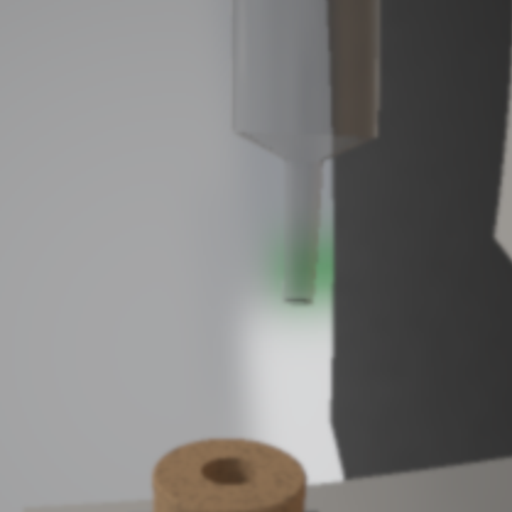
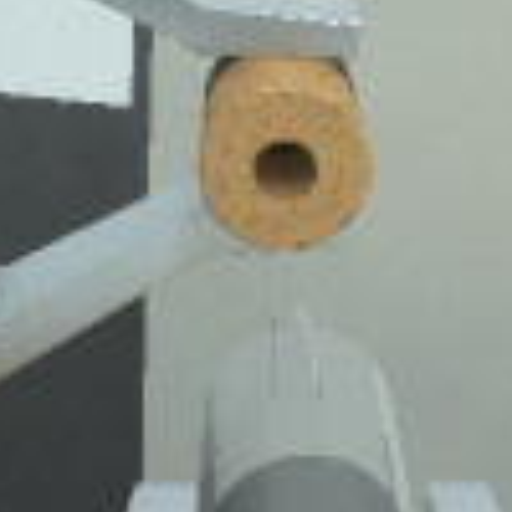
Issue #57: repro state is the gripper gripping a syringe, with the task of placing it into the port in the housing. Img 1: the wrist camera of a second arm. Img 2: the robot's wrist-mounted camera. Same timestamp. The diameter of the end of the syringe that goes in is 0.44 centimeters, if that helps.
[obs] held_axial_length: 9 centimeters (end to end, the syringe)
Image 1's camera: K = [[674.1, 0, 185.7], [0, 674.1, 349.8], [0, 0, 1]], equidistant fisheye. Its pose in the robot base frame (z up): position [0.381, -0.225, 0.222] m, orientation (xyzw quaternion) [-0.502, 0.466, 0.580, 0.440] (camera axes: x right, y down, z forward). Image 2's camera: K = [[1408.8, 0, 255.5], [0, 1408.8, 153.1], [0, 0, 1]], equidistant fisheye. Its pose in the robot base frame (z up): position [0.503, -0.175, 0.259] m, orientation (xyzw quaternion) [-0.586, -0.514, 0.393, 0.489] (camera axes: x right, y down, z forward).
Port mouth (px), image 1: [229, 470]
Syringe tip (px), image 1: [298, 302]
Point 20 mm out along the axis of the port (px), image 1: [233, 319]
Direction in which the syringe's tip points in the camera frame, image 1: [0.00, 0.95, 0.32]
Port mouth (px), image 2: [285, 170]
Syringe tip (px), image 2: [290, 314]
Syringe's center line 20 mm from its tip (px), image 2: [297, 412]
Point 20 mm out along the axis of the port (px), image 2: [290, 237]
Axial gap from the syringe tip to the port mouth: 22.1 mm
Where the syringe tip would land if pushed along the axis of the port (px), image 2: [284, 232]
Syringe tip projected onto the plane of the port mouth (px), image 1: [288, 469]
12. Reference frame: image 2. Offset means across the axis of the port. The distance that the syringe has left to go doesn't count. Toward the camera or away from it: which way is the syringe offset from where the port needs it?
Away
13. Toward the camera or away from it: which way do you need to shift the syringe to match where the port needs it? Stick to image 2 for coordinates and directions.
Toward
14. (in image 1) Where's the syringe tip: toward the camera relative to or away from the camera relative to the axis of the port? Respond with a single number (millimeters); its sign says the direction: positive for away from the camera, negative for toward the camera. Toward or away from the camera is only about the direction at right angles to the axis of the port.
1.0
